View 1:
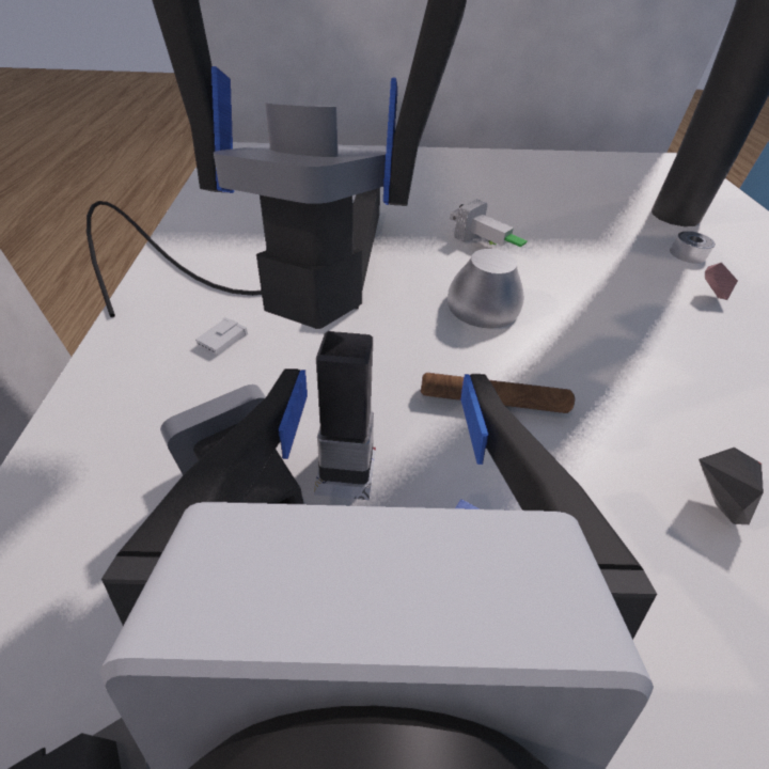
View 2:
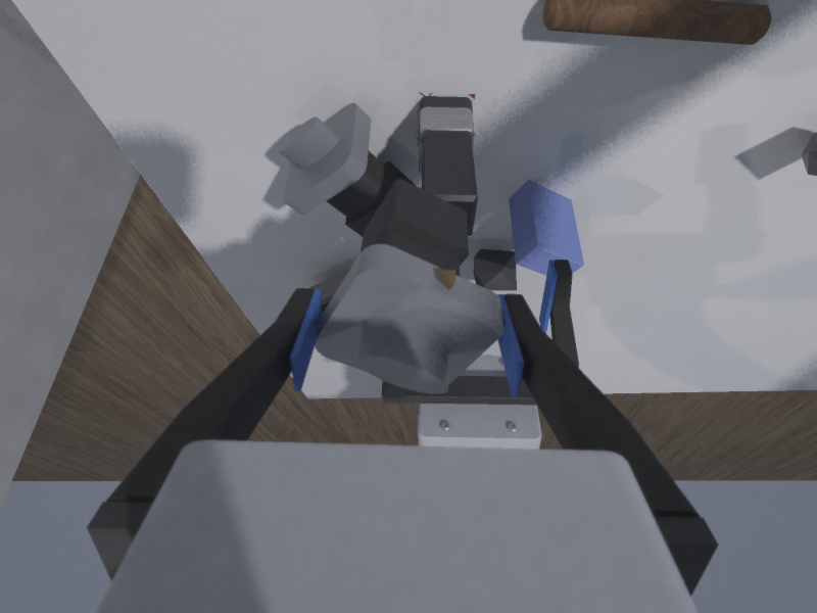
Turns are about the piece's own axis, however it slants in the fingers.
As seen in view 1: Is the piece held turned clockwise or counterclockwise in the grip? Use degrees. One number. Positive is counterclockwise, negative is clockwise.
-28
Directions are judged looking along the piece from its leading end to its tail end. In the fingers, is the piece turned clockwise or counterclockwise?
counterclockwise
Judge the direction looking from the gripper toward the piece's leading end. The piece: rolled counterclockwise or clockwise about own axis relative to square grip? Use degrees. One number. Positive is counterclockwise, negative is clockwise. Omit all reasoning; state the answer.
-28
